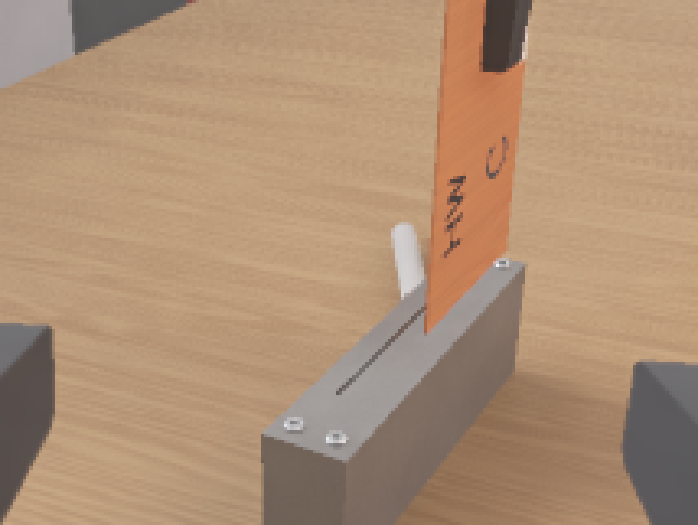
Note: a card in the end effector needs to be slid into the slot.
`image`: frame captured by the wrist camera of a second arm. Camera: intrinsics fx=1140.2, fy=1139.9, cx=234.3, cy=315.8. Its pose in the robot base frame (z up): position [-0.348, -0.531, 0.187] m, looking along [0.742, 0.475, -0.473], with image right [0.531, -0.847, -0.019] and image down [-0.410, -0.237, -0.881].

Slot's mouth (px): (388, 344)
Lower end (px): (467, 289)
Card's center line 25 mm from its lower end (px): (475, 200)
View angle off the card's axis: 63°
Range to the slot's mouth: 28.7 cm
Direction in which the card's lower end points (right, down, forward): [0.02, 0.88, 0.48]
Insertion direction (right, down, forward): [0.02, 0.88, 0.47]
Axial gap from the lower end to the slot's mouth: 6.7 mm
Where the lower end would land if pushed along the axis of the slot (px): (465, 312)
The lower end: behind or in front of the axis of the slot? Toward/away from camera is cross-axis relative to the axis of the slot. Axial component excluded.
Behind
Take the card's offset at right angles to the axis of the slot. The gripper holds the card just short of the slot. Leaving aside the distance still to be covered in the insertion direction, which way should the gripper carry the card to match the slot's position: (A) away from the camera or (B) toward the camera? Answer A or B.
B
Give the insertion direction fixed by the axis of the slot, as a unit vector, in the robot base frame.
[0.00, 0.00, -1.00]
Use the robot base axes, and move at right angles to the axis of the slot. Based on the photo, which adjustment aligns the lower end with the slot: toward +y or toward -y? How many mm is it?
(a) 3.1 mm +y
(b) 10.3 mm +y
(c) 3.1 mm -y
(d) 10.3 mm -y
b
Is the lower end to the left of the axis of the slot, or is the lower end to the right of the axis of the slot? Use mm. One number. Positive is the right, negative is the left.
19.0
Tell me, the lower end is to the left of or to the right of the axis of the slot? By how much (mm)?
19.0 mm right
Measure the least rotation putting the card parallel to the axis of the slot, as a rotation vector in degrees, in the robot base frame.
[0, 0, 0]
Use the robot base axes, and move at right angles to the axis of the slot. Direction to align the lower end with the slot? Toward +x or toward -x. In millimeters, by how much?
25.3 mm -x
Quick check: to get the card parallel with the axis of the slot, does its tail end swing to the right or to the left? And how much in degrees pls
0°
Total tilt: 0°
